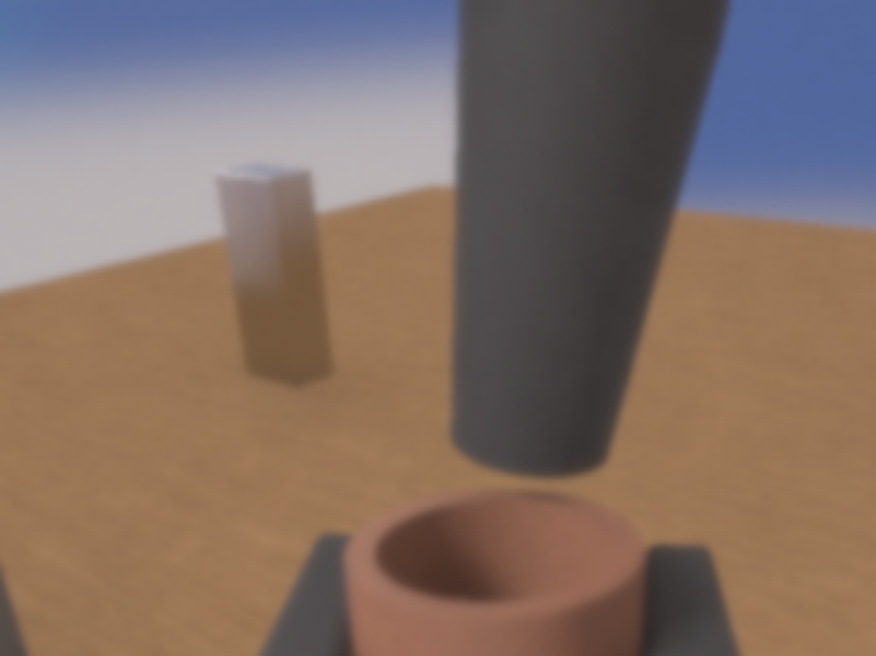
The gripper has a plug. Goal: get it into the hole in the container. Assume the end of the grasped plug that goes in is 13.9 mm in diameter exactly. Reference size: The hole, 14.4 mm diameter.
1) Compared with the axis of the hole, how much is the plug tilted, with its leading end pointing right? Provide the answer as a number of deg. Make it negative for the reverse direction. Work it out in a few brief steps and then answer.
Leading end at (529, 442)
20 mm back along its center line: (580, 91)
If it were straight, that would be at (528, 86)
The difference has a component of 51.1 px right
At about 18.42 px/mm, that's 51.1 / 18.42 = 2.8 mm
Its rear end leans asin(2.8 / 20) = 8° that way, so its leading end points left
So: -8
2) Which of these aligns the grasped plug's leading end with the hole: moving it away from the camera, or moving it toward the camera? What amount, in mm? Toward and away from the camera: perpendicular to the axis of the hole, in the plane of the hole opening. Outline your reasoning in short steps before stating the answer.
Leading end at (529, 442), hole at (493, 546)
Gap along the axis ≈ 2.4 mm
Pushed straight in, it lands at (529, 478)
Its miss has a component of 67.2 px away from the camera
Scale that way ≈ 6.41 px/mm
Offset = 67.2 / 6.41 = 10.5 mm
So: toward, 10.5 mm
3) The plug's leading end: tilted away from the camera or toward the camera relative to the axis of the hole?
away
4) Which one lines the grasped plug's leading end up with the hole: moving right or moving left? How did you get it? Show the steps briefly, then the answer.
Leading end at (529, 442), hole at (493, 546)
Gap along the axis ≈ 2.4 mm
Pushed straight in, it lands at (529, 478)
Its miss has a component of 37.3 px right
Scale that way ≈ 15.86 px/mm
Offset = 37.3 / 15.86 = 2.4 mm
So: left
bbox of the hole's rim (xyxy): [373, 499, 614, 602]
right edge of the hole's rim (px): (614, 543)
